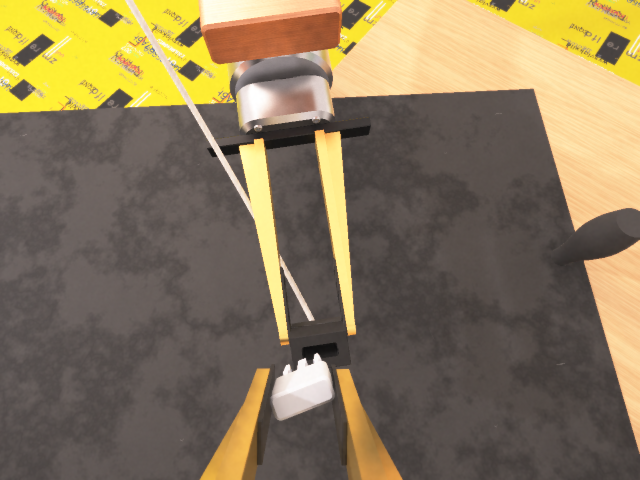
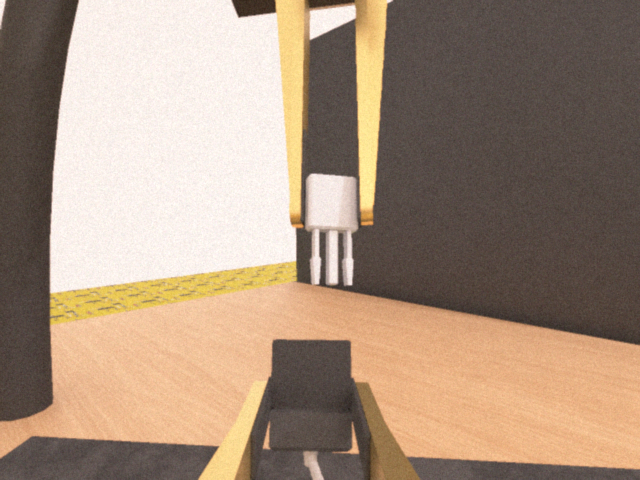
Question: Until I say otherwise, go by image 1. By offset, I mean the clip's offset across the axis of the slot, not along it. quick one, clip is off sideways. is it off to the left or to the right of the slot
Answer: to the left
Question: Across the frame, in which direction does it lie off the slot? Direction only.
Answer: left
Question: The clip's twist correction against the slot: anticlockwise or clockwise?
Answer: The twist correction is clockwise.
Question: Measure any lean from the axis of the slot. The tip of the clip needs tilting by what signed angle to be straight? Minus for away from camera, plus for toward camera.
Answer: +4°
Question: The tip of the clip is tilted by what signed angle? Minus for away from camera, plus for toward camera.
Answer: -4°
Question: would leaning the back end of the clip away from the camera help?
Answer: yes
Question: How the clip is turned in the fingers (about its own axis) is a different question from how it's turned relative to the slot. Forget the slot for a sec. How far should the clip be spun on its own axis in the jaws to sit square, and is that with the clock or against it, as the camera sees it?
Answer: 22 degrees with the clock
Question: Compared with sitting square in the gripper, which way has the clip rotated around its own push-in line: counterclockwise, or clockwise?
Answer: It has rotated counterclockwise, by 22 degrees.
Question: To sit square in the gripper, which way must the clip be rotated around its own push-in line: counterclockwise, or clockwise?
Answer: It must be rotated clockwise, by 22 degrees.
